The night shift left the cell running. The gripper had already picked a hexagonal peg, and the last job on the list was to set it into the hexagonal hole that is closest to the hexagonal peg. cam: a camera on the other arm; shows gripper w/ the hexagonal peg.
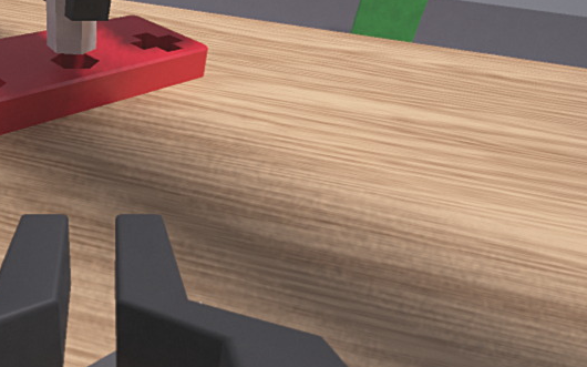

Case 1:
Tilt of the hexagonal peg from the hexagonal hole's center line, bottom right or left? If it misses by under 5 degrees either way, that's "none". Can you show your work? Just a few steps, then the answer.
Bottom at (71, 46)
10 mm back along its center line: (71, 24)
If it were straight, that would be at (71, 24)
The difference has a component of 0.3 px left
At about 2.26 px/mm, that's 0.3 / 2.26 = 0.1 mm
Its rear end leans asin(0.1 / 10) = 1° that way, so its bottom points right
Final answer: none
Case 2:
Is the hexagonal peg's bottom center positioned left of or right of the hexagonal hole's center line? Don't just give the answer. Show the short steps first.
Bottom at (71, 46), hexagonal hole at (75, 60)
Gap along the axis ≈ 6.7 mm
Pushed straight in, it lands at (71, 61)
Its miss has a component of 3.7 px left
Scale that way ≈ 2.17 px/mm
Offset = 3.7 / 2.17 = 1.7 mm
Final answer: left
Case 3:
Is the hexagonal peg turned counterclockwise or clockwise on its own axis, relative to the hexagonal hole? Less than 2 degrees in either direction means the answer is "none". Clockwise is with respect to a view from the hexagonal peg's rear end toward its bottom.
clockwise
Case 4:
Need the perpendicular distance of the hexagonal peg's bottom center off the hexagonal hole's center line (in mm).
2.1 mm
